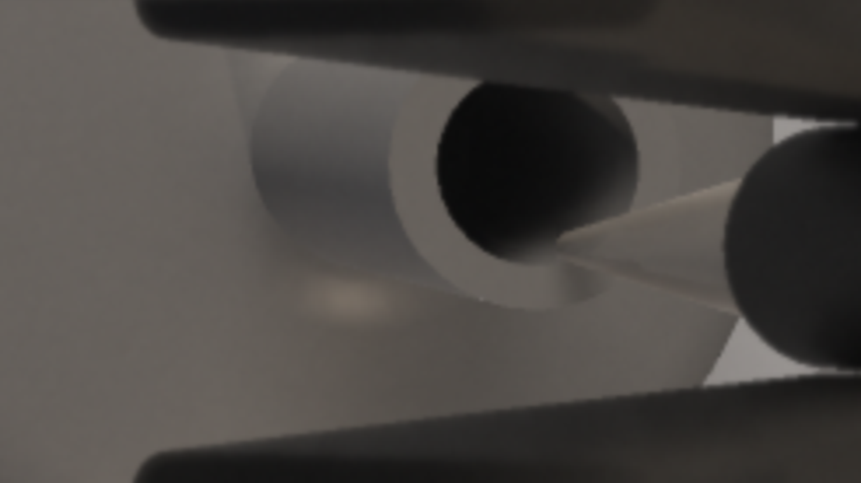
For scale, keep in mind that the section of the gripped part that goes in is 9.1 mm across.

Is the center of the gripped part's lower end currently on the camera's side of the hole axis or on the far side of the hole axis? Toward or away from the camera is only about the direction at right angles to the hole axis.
far side
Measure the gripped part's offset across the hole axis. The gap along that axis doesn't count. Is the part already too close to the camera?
No
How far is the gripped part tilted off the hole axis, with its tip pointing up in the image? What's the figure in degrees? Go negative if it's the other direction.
-4
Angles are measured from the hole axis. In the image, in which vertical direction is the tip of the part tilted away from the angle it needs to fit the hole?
Down
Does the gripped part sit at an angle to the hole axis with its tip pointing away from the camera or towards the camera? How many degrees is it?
towards, 1 deg
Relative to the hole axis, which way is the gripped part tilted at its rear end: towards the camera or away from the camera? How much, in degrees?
away, 1 deg
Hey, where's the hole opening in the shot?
(540, 166)
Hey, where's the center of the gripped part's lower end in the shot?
(570, 246)
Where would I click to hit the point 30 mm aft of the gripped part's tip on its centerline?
(796, 247)
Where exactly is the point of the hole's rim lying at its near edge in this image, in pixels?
(437, 151)
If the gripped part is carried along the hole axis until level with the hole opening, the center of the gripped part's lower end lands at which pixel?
(569, 246)
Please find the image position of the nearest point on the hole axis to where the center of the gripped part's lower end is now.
(541, 166)
